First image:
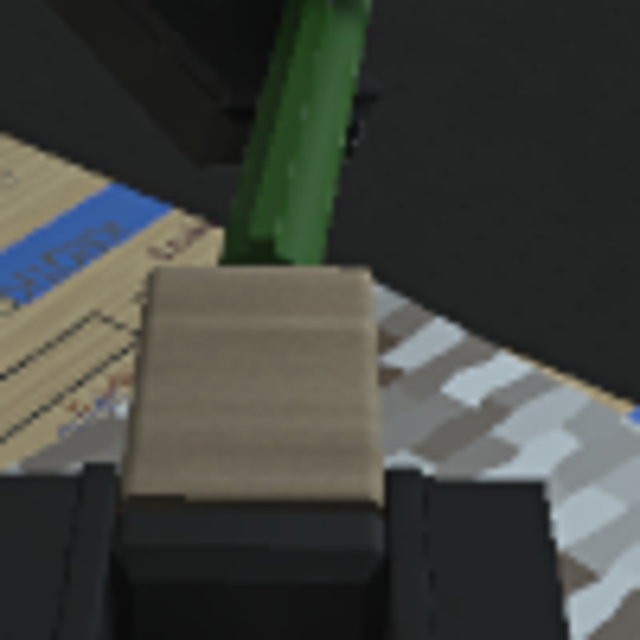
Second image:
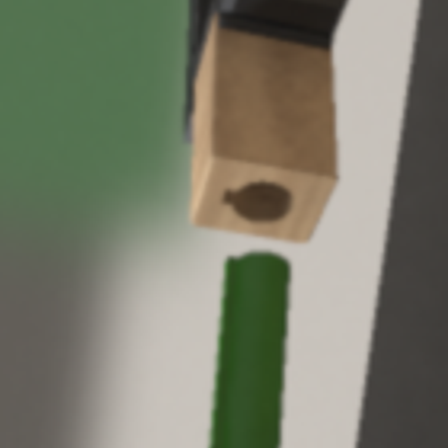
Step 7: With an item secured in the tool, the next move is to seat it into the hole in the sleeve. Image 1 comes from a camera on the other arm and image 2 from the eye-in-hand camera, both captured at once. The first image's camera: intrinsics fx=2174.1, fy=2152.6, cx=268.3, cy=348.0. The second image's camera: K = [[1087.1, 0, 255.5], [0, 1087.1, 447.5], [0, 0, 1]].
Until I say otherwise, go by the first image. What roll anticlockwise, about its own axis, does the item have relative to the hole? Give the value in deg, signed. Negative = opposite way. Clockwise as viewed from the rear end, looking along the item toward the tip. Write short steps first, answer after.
Across its tip, its midline runs from (210, 293) to (313, 299)
Matched to the hole, that would run from (210, 292) to (313, 299)
So it's rolled about 1° clockwise
So: -1

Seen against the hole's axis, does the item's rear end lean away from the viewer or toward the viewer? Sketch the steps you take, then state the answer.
Tip at (262, 296)
50 mm back along its center line: (324, 23)
If it were straight, that would be at (271, 38)
The difference has a component of 18.7 px toward the viewer
At about 9.49 px/mm, that's 18.7 / 9.49 = 2.0 mm
Its rear end leans asin(2.0 / 50) = 2° that way, so its tip points away from the viewer
So: Toward

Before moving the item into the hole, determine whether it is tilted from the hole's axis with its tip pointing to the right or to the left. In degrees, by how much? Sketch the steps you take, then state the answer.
Tip at (262, 296)
50 mm back along its center line: (324, 23)
If it were straight, that would be at (271, 38)
The difference has a component of 52.1 px to the right
At about 10.33 px/mm, that's 52.1 / 10.33 = 5.0 mm
Its rear end leans asin(5.0 / 50) = 6° that way, so its tip points to the left
So: Left, 6 deg

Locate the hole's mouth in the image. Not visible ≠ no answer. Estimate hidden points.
(259, 374)

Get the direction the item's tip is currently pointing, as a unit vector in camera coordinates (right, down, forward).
[-0.12, 0.55, -0.83]

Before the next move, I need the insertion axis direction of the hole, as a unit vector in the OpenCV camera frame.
[-0.02, 0.53, -0.85]

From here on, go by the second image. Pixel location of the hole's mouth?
(262, 202)

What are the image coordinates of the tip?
(262, 266)

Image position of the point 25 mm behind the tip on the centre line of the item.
(251, 427)

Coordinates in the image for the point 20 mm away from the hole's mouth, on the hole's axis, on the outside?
(262, 315)

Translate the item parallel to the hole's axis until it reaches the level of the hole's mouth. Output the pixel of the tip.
(262, 202)

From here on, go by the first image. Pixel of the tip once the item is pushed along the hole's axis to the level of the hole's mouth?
(259, 375)
